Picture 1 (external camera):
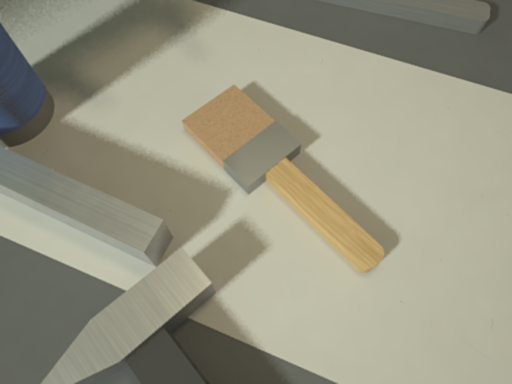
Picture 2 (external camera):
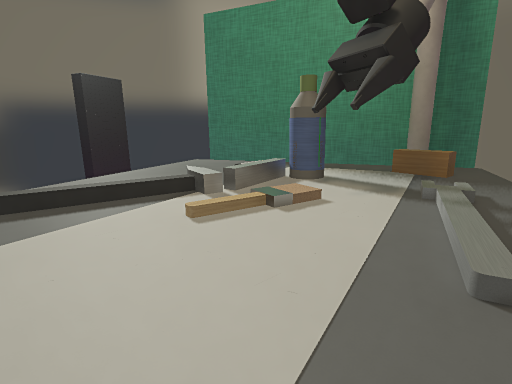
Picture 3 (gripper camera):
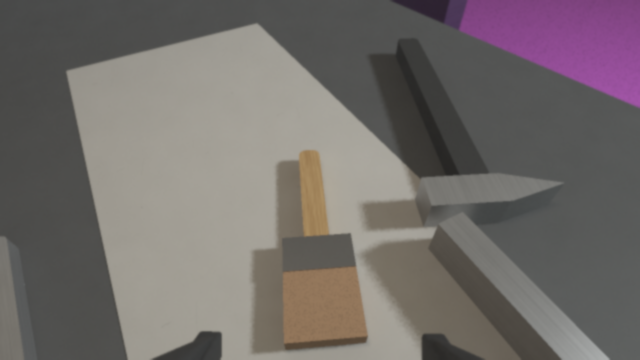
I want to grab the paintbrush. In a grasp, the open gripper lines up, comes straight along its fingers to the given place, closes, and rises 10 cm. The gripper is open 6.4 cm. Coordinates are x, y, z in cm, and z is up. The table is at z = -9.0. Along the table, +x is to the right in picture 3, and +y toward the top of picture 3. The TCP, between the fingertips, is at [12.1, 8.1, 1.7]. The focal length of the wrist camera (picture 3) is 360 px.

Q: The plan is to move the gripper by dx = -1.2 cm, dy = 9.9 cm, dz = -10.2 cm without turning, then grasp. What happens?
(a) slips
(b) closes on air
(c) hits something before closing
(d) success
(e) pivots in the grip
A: c

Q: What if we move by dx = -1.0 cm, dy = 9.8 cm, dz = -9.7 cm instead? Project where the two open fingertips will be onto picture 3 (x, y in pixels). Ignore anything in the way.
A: [261, 244] and [352, 245]

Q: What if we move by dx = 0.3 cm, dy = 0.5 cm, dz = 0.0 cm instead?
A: [233, 328] and [426, 330]
